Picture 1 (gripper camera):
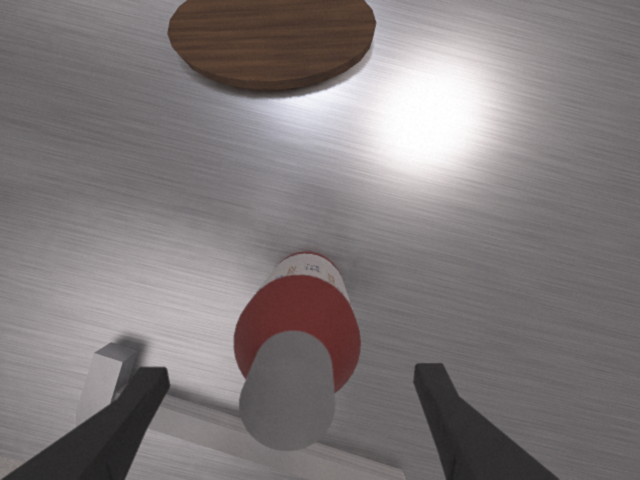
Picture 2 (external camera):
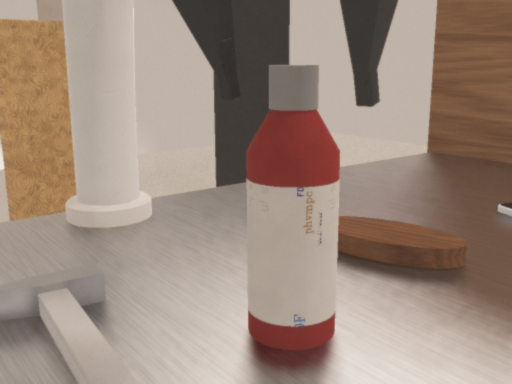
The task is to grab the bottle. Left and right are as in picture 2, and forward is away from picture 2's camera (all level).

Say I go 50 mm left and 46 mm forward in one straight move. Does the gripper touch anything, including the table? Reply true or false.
true
